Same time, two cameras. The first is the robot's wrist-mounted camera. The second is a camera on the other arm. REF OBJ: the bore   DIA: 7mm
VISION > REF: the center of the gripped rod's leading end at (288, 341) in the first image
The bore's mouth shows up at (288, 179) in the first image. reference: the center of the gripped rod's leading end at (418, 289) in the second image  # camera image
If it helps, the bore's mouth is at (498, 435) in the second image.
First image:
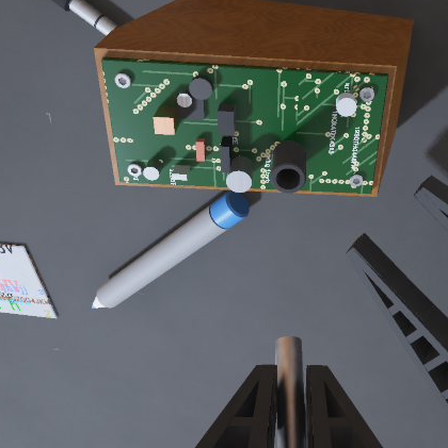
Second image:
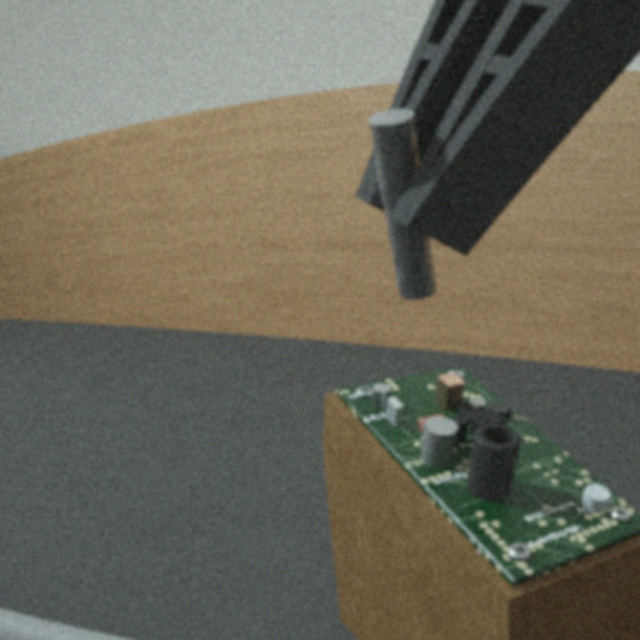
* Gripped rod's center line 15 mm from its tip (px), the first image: (290, 402)
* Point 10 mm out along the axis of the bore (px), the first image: (287, 198)
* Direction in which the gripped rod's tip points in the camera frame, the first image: [-0.07, -0.78, 0.62]
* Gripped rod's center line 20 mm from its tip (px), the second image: (401, 183)
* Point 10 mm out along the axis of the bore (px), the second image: (506, 394)
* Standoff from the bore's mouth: 36.4 mm
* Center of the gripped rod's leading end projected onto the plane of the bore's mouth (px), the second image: (397, 466)
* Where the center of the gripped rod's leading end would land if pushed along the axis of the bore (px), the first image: (291, 250)

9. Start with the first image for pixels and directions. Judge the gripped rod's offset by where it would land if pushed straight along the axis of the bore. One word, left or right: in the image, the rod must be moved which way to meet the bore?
left

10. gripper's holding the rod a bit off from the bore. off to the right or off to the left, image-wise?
to the right

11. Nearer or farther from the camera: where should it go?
nearer

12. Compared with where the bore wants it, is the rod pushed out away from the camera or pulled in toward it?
Pushed out

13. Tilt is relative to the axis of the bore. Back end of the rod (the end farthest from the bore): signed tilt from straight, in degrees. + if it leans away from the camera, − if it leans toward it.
19°

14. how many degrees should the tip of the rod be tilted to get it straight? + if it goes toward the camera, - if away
-19°

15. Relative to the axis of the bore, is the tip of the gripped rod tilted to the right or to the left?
Left

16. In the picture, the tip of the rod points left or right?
left

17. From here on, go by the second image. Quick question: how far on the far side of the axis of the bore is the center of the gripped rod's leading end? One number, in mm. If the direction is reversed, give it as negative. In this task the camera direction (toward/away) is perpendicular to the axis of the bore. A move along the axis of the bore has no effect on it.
-17.1

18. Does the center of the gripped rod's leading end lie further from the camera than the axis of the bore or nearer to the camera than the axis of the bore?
Nearer
